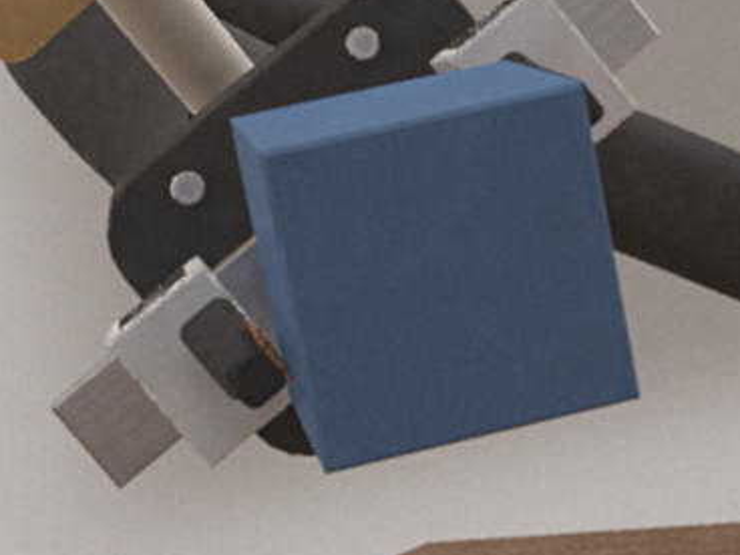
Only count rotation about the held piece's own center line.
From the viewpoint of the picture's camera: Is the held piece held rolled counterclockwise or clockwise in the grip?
clockwise
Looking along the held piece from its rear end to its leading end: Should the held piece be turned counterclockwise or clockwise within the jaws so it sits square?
clockwise
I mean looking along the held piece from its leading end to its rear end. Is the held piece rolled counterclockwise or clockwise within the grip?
clockwise
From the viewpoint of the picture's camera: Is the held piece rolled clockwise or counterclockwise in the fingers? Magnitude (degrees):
clockwise, 27 degrees
